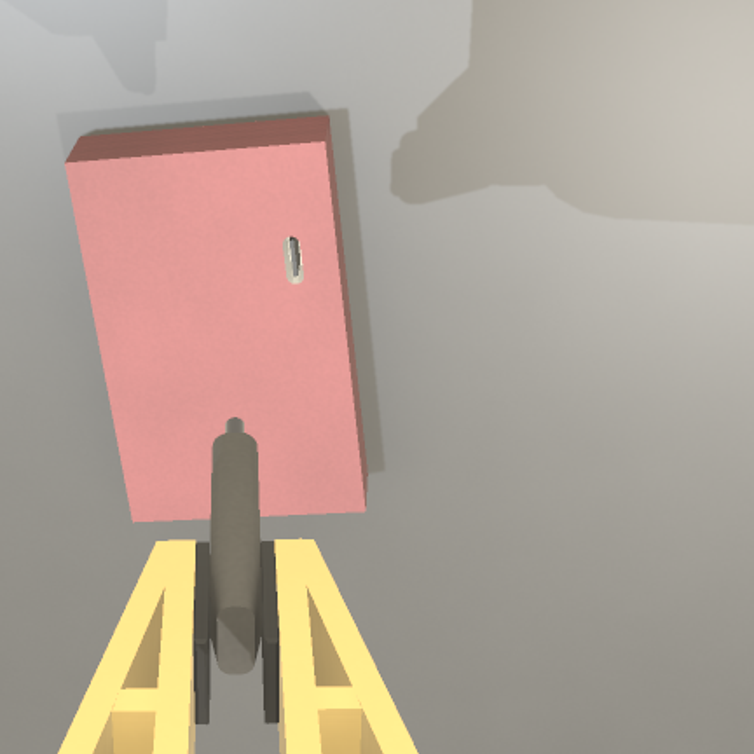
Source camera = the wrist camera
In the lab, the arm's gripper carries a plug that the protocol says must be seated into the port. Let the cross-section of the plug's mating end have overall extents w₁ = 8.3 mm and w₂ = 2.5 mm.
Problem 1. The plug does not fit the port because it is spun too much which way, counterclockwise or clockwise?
clockwise
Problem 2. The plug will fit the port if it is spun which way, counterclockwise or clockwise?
counterclockwise
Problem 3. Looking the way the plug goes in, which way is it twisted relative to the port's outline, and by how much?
Clockwise, 7°
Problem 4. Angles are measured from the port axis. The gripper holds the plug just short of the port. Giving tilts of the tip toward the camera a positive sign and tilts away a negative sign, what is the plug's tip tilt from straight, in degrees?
-2°
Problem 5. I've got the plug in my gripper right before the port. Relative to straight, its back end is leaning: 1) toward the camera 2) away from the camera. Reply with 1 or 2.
1
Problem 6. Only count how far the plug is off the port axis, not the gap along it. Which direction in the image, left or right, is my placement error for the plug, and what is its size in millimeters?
Left, 3.3 mm
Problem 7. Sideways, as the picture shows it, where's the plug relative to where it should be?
Too far left
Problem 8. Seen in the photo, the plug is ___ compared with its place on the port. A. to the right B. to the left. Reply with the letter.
B
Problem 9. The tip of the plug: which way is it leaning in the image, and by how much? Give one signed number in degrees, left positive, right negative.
6°
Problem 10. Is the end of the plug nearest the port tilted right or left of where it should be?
left
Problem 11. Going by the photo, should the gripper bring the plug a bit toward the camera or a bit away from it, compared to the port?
A bit away from the camera, 2.7 mm.
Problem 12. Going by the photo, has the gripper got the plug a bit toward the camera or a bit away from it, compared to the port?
A bit toward the camera, 2.7 mm.
